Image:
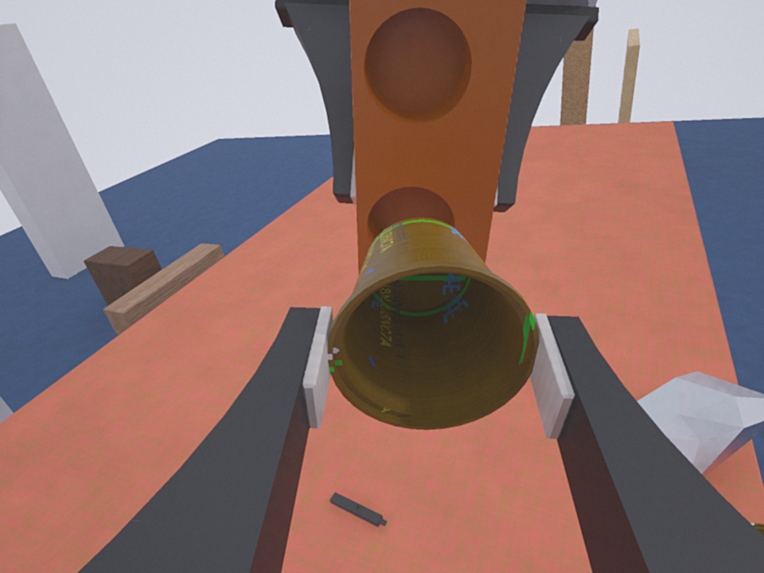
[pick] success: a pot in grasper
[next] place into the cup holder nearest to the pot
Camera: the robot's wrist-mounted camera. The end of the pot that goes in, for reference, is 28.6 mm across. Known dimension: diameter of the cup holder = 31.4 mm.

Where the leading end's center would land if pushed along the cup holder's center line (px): (415, 199)
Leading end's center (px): (418, 266)
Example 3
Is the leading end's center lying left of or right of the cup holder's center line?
Right
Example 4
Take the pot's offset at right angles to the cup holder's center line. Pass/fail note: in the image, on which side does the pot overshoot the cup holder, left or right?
Right
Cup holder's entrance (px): (410, 227)
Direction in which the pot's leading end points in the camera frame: [-0.01, -0.53, 0.85]
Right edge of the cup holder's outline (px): (454, 225)
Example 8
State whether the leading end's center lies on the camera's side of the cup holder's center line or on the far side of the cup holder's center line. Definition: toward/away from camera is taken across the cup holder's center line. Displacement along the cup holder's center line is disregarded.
Camera's side
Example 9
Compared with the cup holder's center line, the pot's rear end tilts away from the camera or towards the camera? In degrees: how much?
Towards, 4 deg
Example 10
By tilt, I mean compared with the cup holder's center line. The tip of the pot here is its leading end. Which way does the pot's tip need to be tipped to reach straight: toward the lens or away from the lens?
Toward the lens, by 4°.
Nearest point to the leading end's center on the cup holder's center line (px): (412, 299)
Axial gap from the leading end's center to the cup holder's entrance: 42 mm
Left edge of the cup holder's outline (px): (366, 229)
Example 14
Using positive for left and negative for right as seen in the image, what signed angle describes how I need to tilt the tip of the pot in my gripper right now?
-3°
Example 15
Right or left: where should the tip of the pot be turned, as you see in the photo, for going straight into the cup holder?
right
